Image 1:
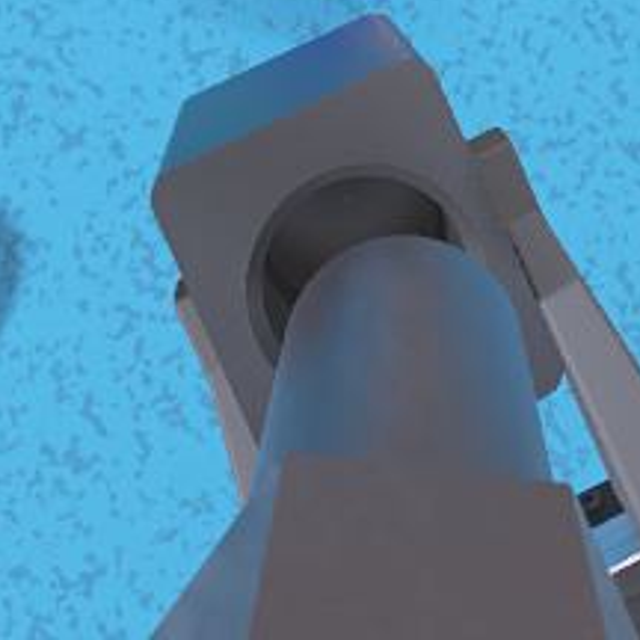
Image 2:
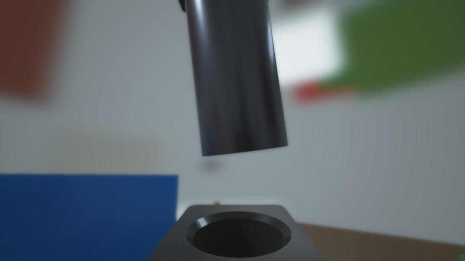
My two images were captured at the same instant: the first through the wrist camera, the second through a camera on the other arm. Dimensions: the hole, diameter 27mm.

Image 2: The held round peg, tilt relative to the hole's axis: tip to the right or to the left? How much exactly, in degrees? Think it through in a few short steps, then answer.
Tip at (244, 150)
30 mm back along its center line: (233, 57)
If it were straight, that would be at (244, 56)
The difference has a component of 11.5 px to the left
At about 3.13 px/mm, that's 11.5 / 3.13 = 3.7 mm
Its rear end leans asin(3.7 / 30) = 7° that way, so its tip points to the right
Answer: Right, 7°
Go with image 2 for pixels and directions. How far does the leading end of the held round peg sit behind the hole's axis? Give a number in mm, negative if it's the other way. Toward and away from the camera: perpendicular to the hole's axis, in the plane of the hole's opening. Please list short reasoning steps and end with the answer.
Image 2: tip at (244, 150), hole at (238, 228)
Image 1: tip at (403, 355), hole at (367, 286)
Let g be the gap along the axis, d the offset away from image 2's camera, and s the offset to the right in image 2
s ≈ 1.9 mm
In image 2 it looks 21.5 mm out along the axis: 0.92 g + 0.38 d - 0.01 s = 21.5
In image 1 it looks 7.9 mm out along the axis: 0.32 g - 0.94 d - 0.14 s = 7.9
Solving: g = 23.7 mm, d = -0.6 mm
Answer: -0.6
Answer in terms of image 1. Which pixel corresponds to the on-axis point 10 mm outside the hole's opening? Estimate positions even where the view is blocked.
(374, 313)
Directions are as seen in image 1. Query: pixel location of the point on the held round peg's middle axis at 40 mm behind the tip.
(402, 579)
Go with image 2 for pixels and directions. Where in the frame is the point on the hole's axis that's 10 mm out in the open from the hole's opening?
(238, 194)
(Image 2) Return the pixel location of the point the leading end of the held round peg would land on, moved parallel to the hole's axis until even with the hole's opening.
(245, 229)
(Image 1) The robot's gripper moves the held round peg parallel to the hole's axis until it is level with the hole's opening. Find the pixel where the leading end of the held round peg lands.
(383, 284)
